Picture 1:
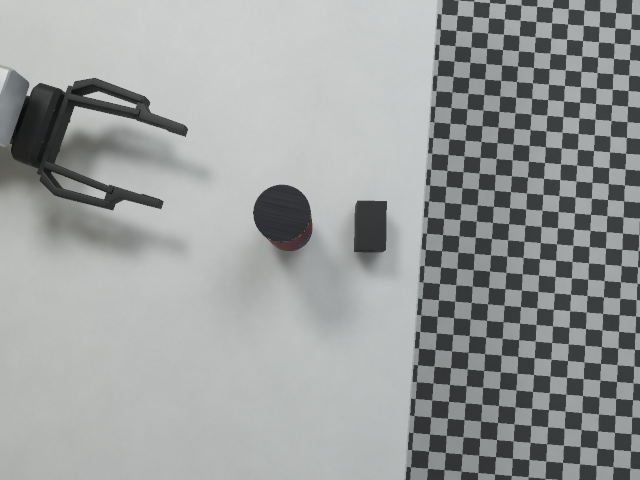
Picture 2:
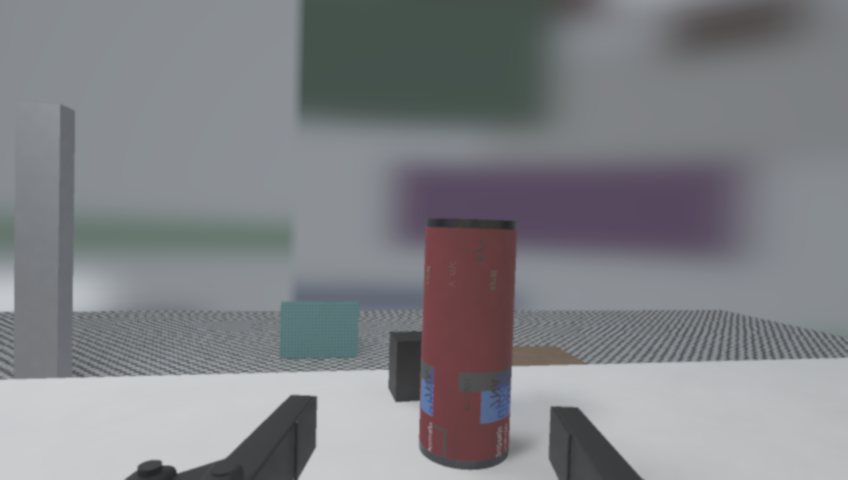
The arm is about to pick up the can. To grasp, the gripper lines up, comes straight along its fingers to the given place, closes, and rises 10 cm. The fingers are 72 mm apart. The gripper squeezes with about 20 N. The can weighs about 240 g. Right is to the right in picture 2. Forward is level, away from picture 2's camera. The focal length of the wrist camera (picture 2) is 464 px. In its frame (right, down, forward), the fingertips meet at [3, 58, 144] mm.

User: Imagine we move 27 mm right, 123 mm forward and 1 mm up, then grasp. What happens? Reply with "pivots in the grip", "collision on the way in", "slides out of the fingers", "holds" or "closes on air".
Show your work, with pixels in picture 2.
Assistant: Open fingertips: [412, 331] and [537, 336]
Their height above the table: 68 mm
Way in: clear.
The fingers overlap it by 21 mm from their tips.
Width at the pads: 51 mm
Once gripped, the pads press on it about 10° from head-on.
Weight: about 240 g
Center of mass: [467, 334]
The pads can hold that.
Answer: holds

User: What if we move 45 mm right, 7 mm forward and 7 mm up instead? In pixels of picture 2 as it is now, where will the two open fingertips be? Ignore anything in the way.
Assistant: [460, 397] and [684, 406]

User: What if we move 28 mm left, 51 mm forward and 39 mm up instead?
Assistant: [281, 276] and [452, 282]

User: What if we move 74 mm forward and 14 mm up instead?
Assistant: [354, 325] and [507, 331]

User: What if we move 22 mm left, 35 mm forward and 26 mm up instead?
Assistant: [283, 314] and [470, 321]
